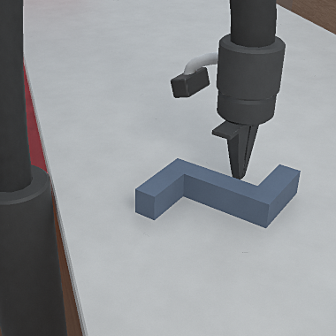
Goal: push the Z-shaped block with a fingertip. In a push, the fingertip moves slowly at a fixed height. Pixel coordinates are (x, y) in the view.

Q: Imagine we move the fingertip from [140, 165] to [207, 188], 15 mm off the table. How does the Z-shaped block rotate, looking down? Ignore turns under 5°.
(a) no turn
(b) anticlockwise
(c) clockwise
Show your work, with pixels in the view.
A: In the view, it goes mostly right.
The center of mass is at [219, 191].
The push's line passes through the center of mass.
Pushing right, through the center of mass, slides it with almost no turn.
Answer: a
